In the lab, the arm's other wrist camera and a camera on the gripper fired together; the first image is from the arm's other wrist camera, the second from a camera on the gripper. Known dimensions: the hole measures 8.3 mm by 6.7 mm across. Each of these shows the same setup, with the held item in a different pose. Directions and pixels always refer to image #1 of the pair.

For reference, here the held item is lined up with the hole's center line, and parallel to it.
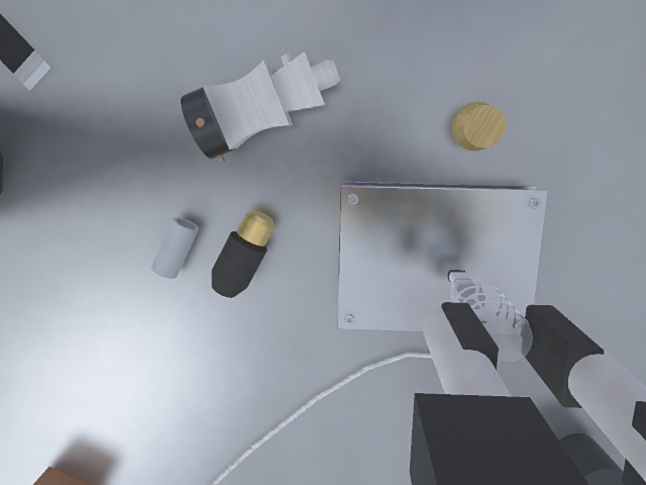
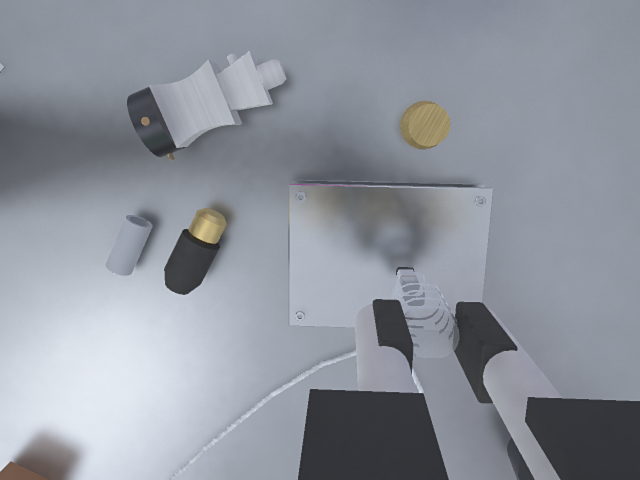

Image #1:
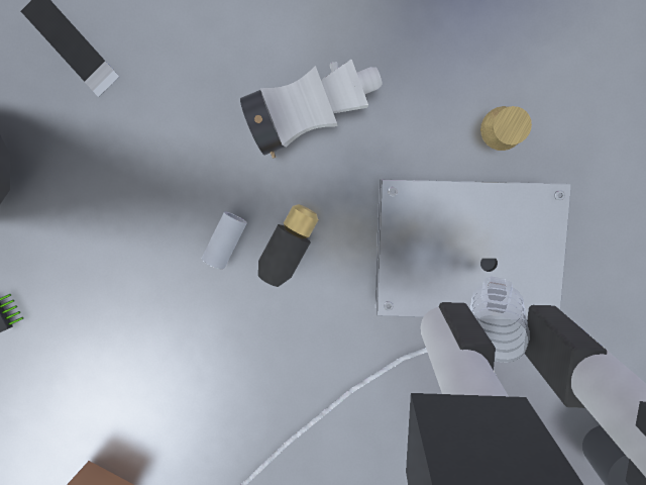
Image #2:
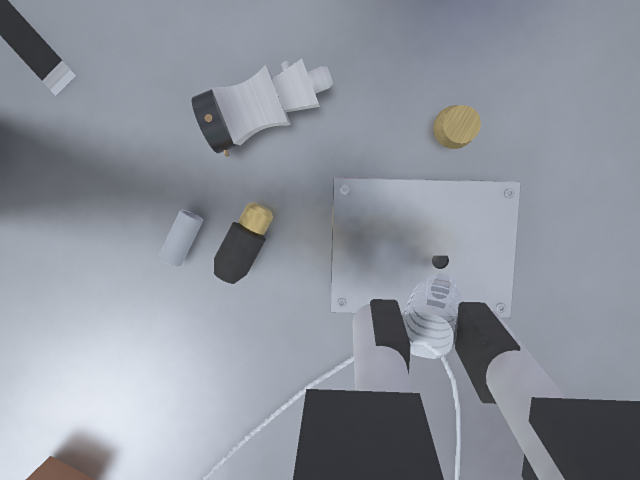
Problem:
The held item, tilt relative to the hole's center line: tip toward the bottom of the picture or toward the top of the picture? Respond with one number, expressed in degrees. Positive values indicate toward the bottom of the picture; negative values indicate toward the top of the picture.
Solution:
-3.8
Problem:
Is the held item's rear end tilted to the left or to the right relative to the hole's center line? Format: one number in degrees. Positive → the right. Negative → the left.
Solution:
-16.3
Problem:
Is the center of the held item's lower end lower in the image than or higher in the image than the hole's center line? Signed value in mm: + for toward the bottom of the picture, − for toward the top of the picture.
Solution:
+4.4
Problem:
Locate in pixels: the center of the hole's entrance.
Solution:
[488, 263]
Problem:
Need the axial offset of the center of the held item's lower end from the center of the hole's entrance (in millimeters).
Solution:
21.4 mm

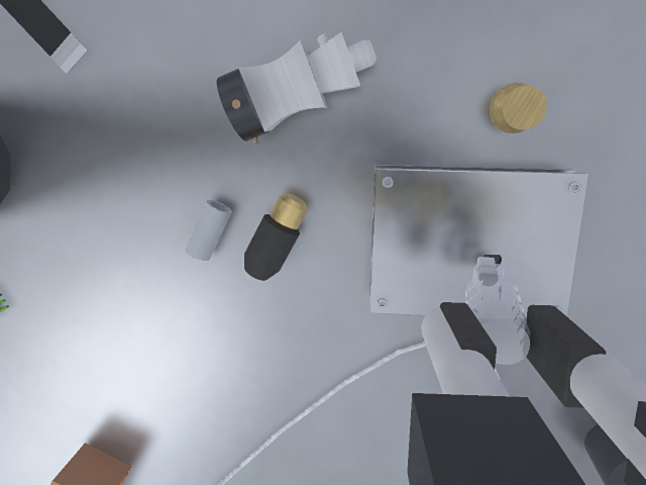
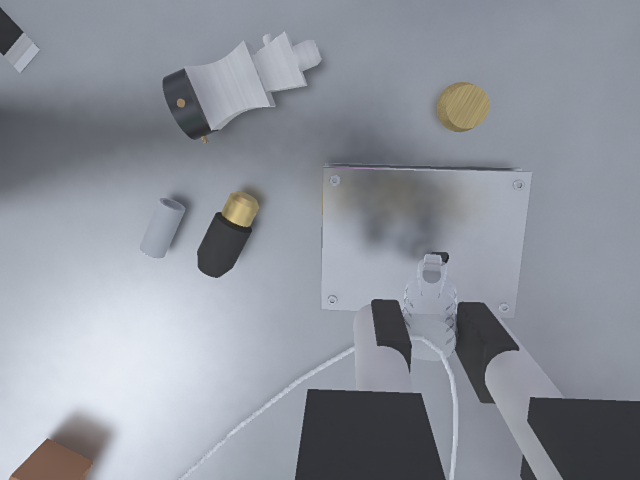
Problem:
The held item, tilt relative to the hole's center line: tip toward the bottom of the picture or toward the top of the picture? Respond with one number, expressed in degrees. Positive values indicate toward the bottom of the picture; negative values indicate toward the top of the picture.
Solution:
-6.2
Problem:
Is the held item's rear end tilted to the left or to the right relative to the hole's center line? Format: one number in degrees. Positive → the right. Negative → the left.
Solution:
-8.8
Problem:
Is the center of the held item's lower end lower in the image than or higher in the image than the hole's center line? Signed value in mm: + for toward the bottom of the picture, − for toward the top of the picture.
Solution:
-0.2
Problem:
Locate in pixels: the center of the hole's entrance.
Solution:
[492, 260]
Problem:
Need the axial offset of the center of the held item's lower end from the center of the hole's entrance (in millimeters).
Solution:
2.8 mm
